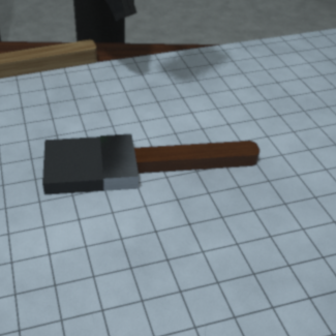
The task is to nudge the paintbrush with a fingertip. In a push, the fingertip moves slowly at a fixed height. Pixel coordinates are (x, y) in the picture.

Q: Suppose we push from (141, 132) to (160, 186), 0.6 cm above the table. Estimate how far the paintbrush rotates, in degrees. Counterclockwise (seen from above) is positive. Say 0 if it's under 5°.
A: -24
